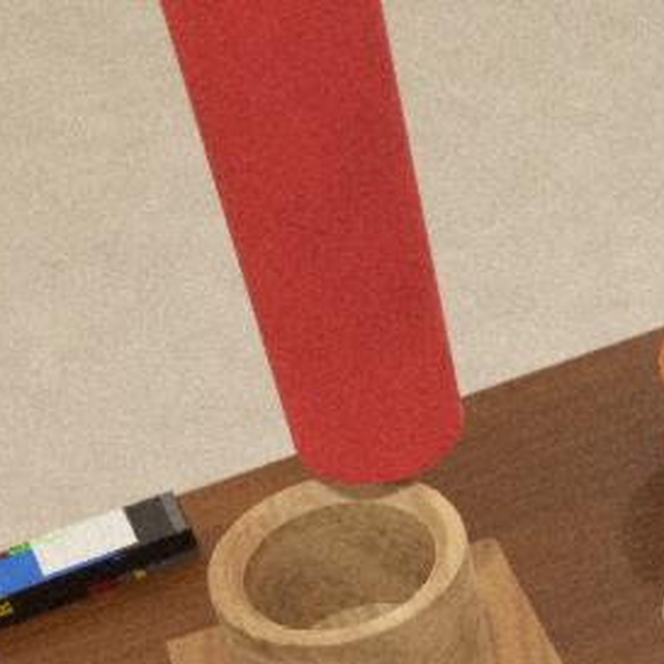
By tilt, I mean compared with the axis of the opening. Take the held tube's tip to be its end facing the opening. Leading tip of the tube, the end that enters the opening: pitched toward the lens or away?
Away
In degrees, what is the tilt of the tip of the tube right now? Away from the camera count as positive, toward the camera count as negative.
+3°
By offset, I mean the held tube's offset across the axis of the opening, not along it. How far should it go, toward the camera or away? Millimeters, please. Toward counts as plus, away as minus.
+21.4 mm
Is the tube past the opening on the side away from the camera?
Yes
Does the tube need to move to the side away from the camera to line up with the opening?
No
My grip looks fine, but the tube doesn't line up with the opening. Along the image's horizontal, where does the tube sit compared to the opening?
To the right of it.
